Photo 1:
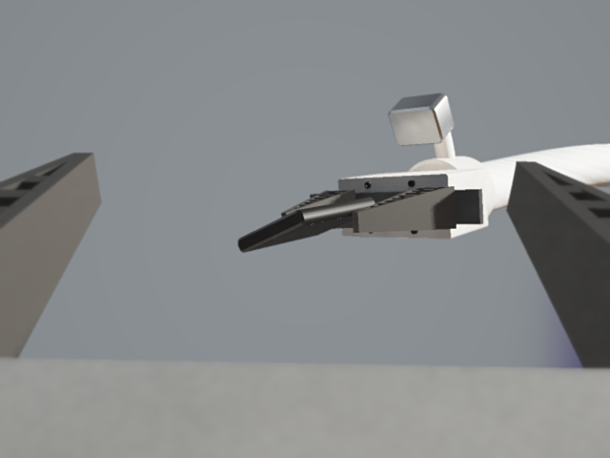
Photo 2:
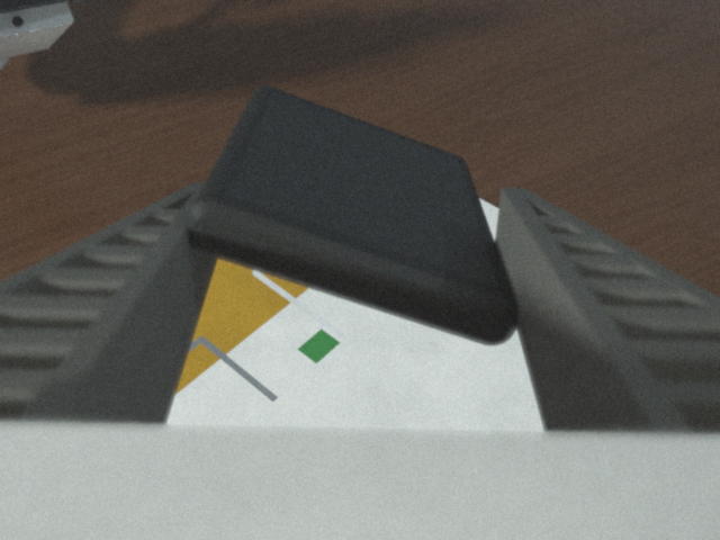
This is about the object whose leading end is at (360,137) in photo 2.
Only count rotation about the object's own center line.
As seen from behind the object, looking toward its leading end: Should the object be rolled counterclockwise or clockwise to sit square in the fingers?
Counterclockwise
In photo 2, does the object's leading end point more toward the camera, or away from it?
Away
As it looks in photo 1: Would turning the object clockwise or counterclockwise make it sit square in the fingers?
Clockwise
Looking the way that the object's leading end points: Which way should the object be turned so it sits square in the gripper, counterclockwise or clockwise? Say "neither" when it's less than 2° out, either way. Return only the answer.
Counterclockwise
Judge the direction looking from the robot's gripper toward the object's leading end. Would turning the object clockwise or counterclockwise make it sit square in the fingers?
Counterclockwise
